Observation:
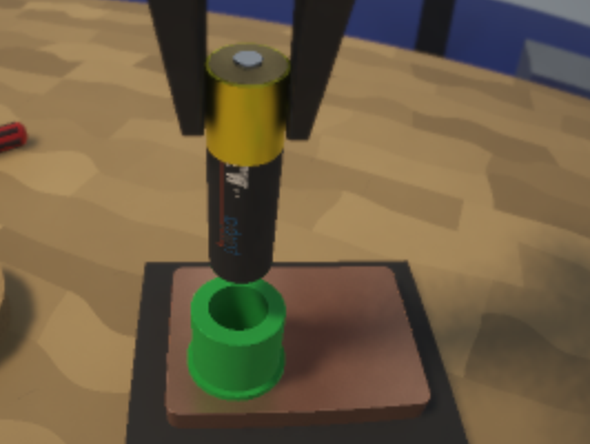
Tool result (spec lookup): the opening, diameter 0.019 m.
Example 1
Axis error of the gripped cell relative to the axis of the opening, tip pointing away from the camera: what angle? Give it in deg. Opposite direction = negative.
+8

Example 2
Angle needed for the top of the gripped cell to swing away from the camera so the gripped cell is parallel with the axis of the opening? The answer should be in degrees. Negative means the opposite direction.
+8
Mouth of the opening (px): (238, 307)
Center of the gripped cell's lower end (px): (240, 259)
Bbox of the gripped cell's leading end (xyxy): [209, 236, 272, 284]
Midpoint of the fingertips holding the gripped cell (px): (245, 125)
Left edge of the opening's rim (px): (208, 305)
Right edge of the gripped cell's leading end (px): (272, 260)
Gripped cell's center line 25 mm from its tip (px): (242, 198)
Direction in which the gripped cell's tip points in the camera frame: [-0.03, 0.70, 0.72]
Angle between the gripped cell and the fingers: 0°
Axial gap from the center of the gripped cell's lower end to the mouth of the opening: 0.0197 m
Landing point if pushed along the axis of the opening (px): (238, 305)
